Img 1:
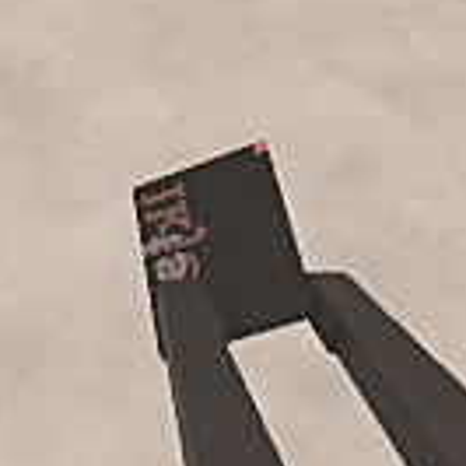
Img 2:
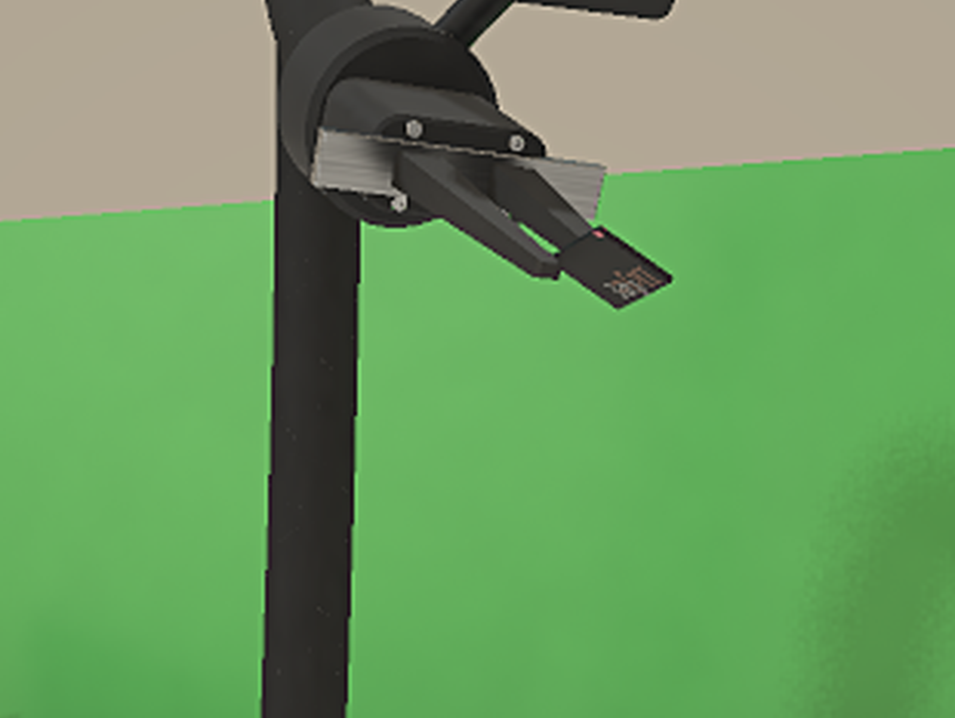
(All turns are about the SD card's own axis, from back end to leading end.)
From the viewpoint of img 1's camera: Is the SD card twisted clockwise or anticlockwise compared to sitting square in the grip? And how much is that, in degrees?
Anticlockwise, 29°
